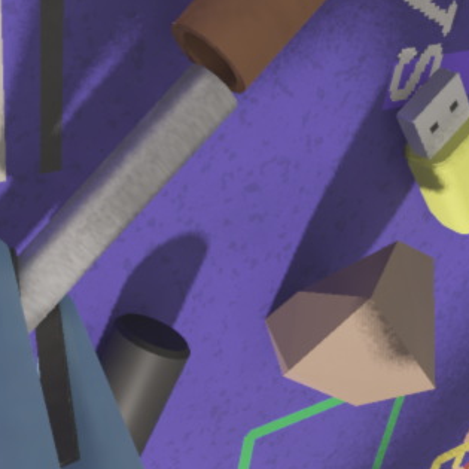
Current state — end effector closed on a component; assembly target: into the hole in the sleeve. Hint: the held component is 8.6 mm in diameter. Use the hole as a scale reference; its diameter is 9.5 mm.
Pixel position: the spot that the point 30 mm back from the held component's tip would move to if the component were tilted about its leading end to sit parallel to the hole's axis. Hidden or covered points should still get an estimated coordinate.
(70, 249)
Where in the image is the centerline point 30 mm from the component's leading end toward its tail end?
(67, 246)
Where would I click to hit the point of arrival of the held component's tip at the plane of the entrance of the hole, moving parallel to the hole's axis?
(221, 78)
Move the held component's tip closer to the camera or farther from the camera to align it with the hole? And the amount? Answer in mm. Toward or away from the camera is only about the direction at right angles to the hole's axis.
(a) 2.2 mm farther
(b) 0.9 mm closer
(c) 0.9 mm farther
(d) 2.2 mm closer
d
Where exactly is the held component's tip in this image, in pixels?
(214, 86)
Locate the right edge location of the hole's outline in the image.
(233, 83)
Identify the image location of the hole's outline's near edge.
(214, 50)
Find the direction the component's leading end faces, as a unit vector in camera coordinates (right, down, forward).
[0.68, -0.73, -0.06]
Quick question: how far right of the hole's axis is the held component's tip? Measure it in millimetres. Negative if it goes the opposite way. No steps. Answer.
3.1
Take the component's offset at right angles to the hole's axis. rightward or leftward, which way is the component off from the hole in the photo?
rightward
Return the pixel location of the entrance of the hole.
(207, 59)
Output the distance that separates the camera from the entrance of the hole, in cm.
10.6 cm
